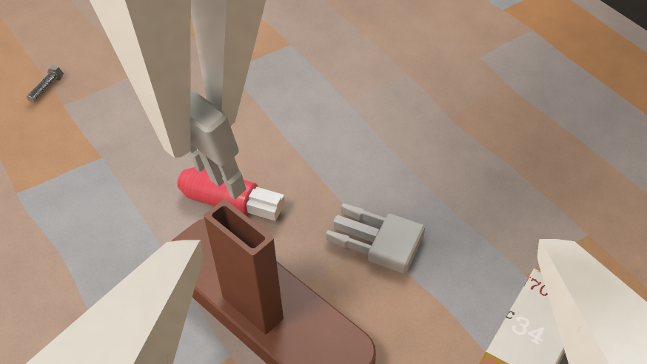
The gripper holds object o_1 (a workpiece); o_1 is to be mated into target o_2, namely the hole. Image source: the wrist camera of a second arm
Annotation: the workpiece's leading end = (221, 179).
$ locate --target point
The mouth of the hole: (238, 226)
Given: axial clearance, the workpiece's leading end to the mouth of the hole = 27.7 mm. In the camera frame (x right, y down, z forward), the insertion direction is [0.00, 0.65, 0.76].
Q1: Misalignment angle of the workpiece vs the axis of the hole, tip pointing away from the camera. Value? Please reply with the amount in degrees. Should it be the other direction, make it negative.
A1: 5
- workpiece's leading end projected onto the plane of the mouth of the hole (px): (230, 228)
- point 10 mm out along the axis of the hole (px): (235, 209)
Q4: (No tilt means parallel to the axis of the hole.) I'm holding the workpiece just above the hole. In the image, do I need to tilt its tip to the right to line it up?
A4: No
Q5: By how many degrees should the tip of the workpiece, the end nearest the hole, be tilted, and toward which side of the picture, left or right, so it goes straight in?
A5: 7° to the left
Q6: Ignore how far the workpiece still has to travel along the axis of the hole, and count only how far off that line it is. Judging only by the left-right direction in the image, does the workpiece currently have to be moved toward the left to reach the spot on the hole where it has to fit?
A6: No
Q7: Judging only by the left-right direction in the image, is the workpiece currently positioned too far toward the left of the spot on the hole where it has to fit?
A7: Yes
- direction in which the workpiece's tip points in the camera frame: [0.10, 0.55, 0.83]
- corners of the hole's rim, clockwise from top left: (210, 215), (223, 204), (266, 238), (253, 249)
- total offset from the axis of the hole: 2.8 mm
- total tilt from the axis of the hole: 9 degrees
